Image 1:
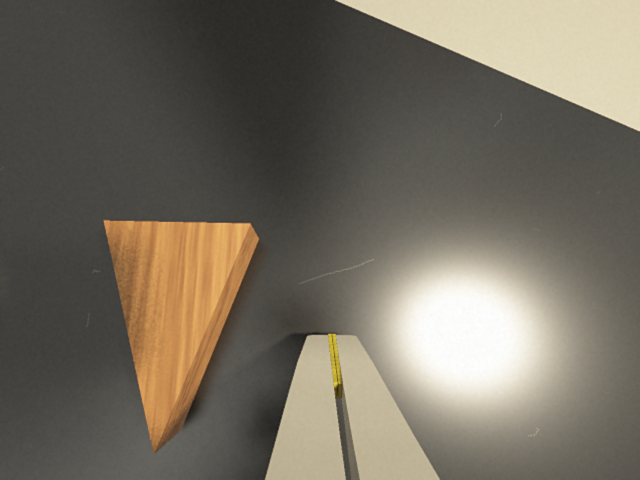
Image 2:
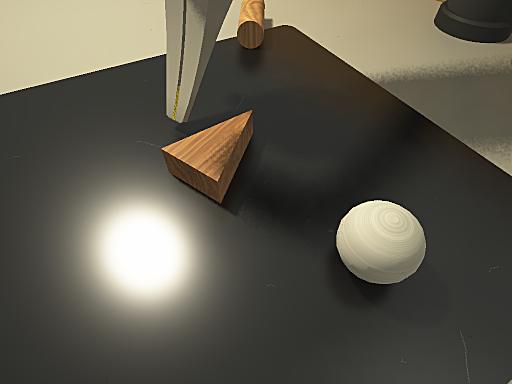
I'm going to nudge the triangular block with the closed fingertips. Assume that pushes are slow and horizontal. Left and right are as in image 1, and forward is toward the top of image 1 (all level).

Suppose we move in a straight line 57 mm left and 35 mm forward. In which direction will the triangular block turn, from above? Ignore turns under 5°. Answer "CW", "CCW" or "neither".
CCW

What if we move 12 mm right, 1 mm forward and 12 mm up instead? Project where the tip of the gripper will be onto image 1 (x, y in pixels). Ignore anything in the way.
(367, 339)

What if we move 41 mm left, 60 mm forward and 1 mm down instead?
(229, 186)
